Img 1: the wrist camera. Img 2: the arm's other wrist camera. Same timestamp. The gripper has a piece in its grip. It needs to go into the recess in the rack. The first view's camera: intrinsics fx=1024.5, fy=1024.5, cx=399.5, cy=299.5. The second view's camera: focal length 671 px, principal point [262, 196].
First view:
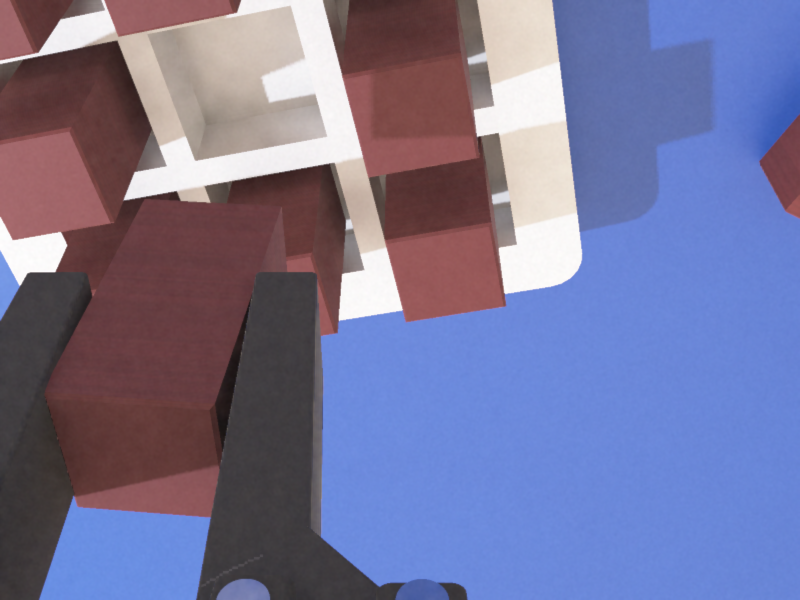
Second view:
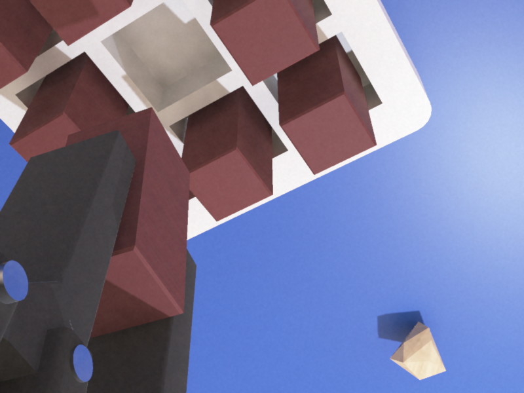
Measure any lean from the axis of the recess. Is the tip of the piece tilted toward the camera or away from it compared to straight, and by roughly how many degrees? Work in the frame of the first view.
Toward the camera, 3°
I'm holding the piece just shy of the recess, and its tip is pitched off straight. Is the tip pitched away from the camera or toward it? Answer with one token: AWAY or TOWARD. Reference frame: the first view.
TOWARD
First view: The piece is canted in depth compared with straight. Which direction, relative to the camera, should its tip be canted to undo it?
Away from the camera
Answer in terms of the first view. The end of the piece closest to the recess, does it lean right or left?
It leans right.
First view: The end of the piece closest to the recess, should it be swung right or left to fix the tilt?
It should be swung left.
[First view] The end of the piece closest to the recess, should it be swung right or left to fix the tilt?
It should be swung left.
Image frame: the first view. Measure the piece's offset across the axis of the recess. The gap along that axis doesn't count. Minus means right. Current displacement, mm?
-3.8 mm
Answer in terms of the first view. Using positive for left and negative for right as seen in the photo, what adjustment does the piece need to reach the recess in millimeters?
+3.8 mm
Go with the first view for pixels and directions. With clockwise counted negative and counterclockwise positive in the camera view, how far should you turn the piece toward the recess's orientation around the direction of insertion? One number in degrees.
+12°
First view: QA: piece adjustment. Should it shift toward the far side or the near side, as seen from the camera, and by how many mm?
Far side, 1.3 mm
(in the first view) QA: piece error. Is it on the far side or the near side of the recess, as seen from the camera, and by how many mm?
Near side, 1.3 mm
